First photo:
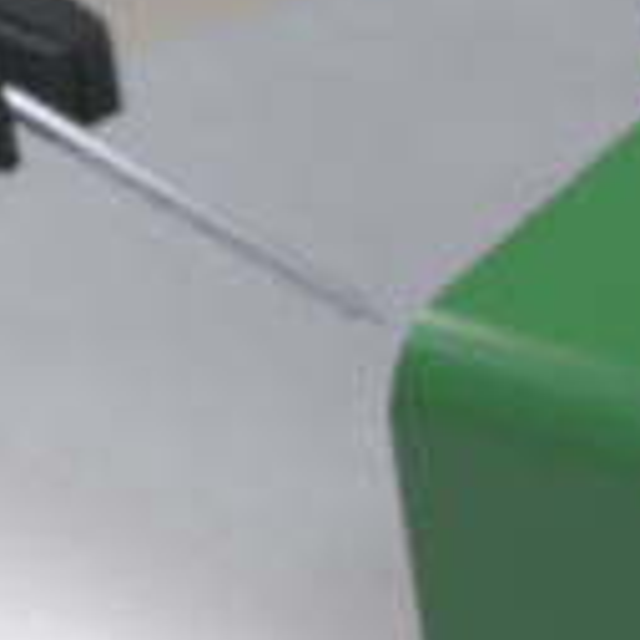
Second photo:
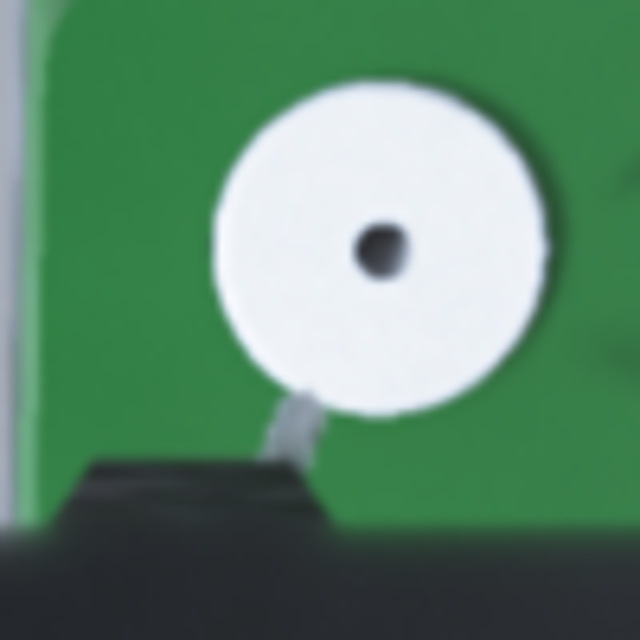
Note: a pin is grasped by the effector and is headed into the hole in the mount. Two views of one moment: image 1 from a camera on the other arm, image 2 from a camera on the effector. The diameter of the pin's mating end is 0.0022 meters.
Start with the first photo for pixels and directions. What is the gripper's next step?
Swing the pin's back end 13° down in the image and 4° away from the camera, pivoting on its tip. Shift the pin 7 mm down in the image. Then push it straight in.
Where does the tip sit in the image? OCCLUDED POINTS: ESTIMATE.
(383, 323)
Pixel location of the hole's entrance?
(512, 459)
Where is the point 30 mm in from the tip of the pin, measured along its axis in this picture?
(71, 138)
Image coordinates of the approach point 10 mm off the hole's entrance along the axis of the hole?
(392, 422)
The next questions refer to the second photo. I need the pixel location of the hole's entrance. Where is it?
(383, 251)
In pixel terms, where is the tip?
(310, 390)
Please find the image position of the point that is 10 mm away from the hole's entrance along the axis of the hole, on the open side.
(408, 291)
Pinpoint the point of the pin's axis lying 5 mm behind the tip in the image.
(298, 425)
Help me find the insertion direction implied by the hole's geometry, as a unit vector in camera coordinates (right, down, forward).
[-0.07, -0.07, 1.00]
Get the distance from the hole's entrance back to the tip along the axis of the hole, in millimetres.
13 mm
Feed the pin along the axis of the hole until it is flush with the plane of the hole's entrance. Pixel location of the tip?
(285, 331)
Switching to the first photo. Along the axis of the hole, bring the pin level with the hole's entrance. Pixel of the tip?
(538, 367)
